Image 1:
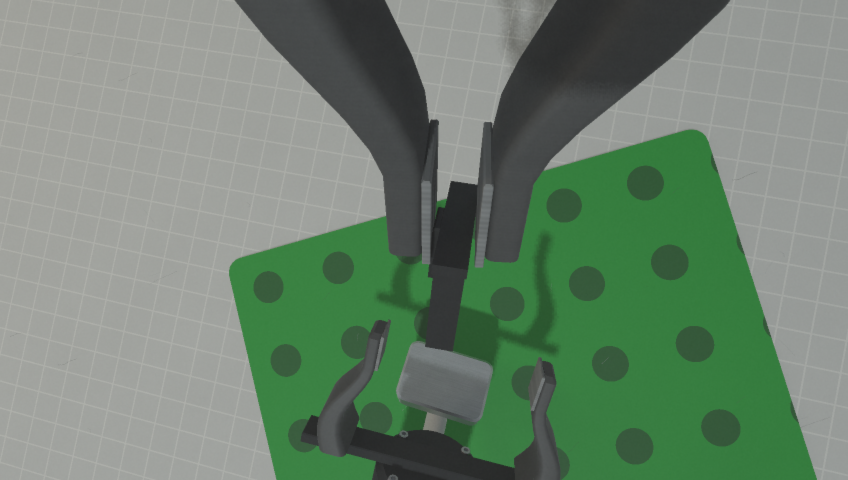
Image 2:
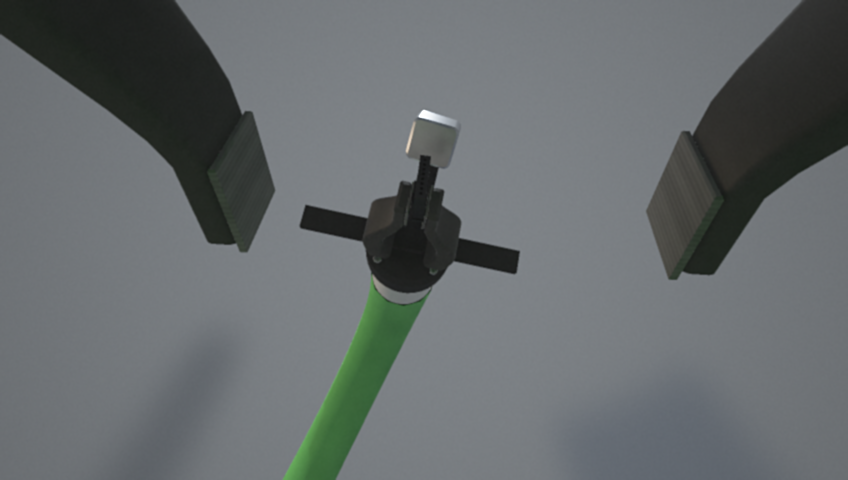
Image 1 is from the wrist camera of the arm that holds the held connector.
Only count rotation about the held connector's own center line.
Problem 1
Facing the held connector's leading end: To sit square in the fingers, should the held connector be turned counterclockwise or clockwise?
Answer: Clockwise

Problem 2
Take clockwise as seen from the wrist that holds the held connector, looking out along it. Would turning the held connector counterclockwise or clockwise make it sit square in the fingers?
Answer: Counterclockwise

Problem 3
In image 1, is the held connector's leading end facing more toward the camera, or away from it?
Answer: Away

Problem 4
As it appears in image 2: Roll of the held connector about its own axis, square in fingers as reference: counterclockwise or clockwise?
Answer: Counterclockwise

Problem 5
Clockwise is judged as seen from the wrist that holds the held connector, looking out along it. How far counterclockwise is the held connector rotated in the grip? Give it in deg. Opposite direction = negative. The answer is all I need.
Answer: -4.2
